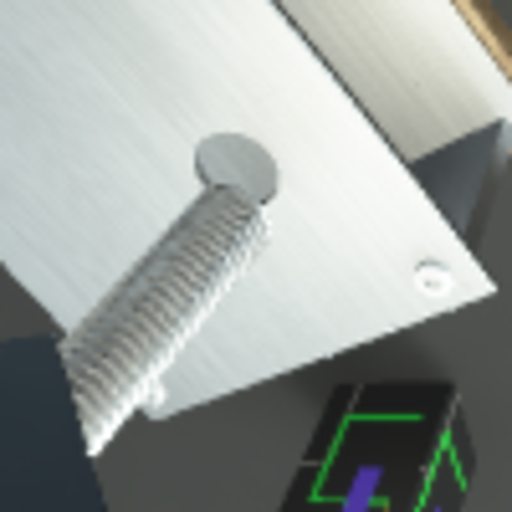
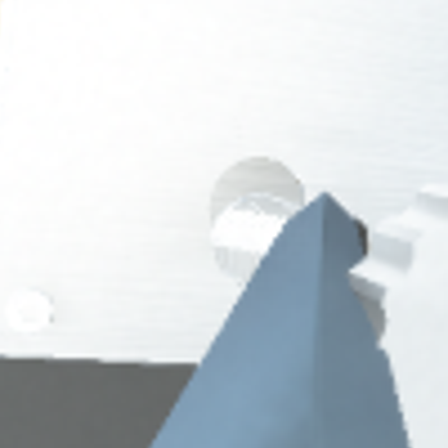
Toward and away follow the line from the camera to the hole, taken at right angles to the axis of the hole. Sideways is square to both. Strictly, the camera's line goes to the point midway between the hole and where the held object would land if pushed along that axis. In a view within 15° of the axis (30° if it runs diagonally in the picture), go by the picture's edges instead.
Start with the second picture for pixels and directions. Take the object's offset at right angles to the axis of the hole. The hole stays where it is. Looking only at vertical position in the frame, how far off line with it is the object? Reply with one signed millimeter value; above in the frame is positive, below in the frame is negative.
-2.1 mm

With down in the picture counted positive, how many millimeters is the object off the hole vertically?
2.1 mm

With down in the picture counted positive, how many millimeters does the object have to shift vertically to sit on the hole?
-2.1 mm

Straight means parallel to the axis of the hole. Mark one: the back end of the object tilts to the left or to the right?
right

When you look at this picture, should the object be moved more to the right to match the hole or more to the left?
right

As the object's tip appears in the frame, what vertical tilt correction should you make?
Tip tilted up

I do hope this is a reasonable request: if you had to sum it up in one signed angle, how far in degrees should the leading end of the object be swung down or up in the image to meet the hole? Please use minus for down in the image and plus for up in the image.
+2°
